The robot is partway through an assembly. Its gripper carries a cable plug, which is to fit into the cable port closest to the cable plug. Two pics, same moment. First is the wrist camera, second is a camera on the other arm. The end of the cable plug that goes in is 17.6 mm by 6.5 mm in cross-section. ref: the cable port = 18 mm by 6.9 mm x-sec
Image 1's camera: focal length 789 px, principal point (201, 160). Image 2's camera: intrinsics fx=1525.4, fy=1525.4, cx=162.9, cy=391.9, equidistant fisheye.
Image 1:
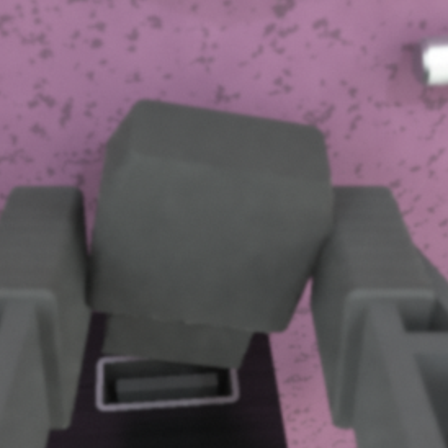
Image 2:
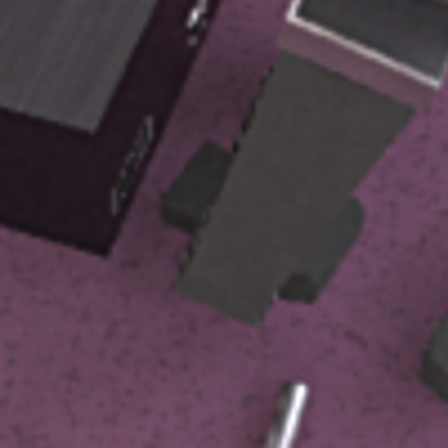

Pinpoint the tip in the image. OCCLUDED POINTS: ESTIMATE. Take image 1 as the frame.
(171, 341)
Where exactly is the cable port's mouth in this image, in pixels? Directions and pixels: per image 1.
(167, 379)
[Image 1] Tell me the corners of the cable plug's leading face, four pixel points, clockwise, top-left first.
(106, 312), (236, 328), (238, 370), (101, 354)
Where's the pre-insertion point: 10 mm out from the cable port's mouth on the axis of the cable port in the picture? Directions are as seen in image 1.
(164, 336)
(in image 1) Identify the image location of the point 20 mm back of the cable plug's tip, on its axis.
(202, 237)
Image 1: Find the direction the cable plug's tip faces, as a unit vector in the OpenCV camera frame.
[-0.20, 0.73, 0.65]
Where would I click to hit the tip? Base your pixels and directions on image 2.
(182, 178)
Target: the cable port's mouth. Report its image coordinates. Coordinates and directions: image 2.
(132, 164)
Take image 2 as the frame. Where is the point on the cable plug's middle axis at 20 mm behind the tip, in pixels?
(271, 222)
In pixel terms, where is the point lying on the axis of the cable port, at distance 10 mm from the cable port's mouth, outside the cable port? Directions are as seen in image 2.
(179, 178)
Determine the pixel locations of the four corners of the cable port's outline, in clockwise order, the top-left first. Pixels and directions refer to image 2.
(147, 119), (148, 138), (116, 209), (115, 190)
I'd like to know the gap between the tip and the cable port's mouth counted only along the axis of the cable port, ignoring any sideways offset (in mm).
10.8
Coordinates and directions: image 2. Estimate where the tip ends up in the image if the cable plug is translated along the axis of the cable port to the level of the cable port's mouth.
(130, 163)
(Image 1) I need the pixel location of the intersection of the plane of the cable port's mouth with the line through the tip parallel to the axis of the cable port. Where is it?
(173, 388)
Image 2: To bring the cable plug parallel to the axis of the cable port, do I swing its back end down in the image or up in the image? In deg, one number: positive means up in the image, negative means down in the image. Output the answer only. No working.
9
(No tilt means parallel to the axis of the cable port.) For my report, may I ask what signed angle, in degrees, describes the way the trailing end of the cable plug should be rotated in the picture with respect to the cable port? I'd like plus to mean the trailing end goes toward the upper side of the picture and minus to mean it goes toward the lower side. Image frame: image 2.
+9°
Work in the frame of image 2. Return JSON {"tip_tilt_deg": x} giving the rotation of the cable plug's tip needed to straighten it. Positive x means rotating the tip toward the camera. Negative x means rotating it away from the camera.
{"tip_tilt_deg": 7}
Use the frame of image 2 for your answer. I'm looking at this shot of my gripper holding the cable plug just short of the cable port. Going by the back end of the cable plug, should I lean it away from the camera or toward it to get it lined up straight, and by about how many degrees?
Away from the camera, 7°
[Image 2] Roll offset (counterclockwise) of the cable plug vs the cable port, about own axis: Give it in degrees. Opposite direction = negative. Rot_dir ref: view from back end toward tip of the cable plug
-4
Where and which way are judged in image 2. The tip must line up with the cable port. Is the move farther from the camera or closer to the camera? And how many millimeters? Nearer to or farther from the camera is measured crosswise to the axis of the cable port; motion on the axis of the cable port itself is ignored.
1.7 mm farther
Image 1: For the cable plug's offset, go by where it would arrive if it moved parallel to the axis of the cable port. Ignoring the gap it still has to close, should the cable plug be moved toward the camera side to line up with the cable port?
No
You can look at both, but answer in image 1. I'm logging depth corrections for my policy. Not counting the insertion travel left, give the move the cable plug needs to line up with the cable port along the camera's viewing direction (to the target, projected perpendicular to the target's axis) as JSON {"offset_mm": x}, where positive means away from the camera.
{"offset_mm": 1.5}
